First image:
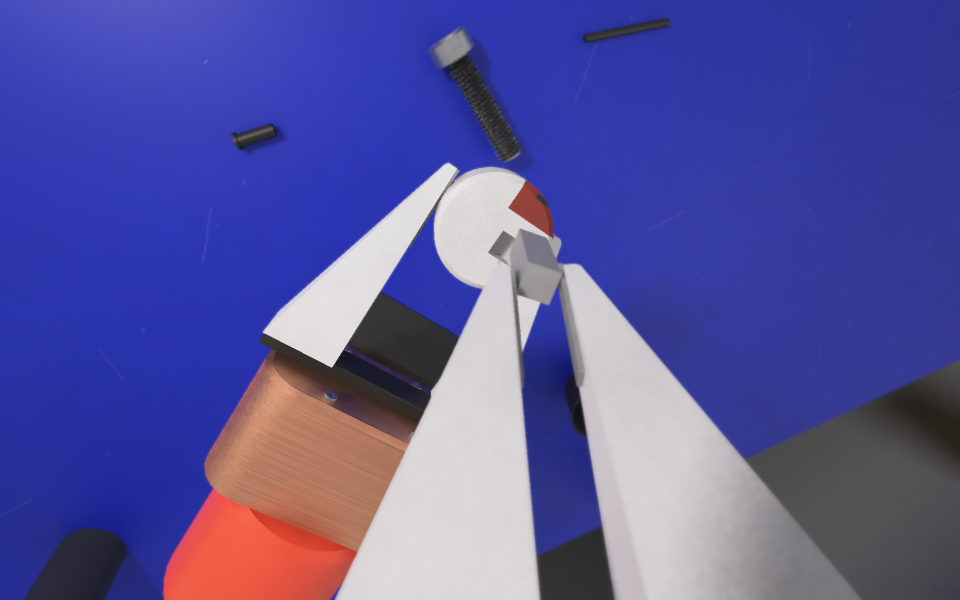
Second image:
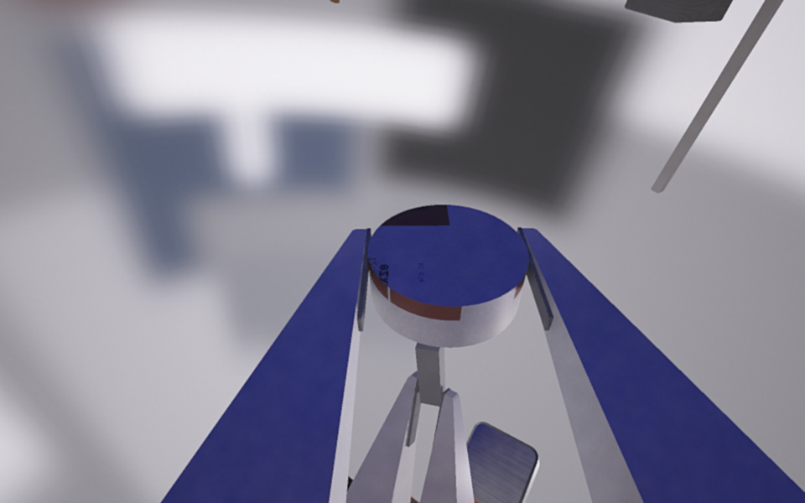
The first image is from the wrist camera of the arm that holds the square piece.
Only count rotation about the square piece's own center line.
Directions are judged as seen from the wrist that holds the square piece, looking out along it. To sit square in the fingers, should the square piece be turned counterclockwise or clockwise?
Counterclockwise

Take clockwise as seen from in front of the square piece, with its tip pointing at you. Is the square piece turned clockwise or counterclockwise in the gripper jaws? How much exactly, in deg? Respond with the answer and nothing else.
21° counterclockwise

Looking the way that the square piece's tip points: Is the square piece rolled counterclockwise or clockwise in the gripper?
Clockwise
